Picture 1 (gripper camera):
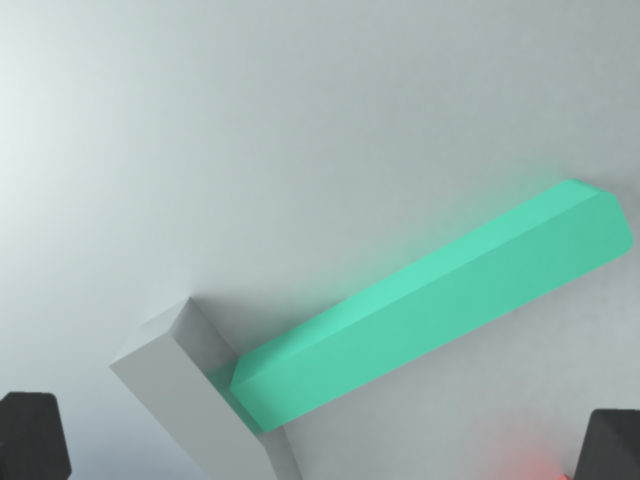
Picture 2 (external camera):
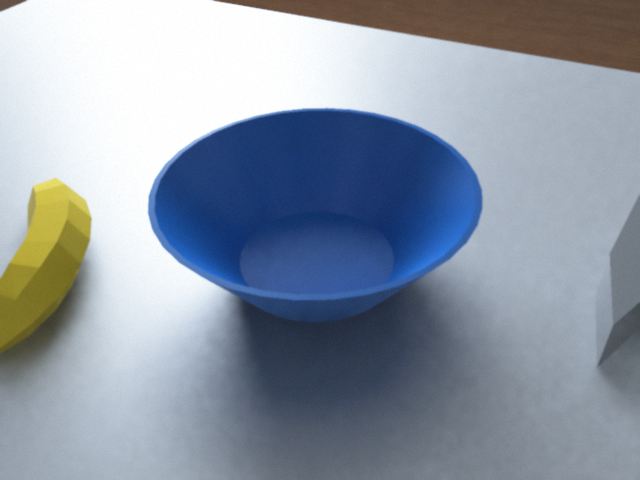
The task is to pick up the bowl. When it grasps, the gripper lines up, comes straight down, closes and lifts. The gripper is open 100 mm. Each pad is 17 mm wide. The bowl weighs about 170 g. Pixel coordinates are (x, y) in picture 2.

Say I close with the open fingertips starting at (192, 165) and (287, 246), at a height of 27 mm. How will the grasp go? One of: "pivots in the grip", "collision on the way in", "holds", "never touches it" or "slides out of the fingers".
pivots in the grip
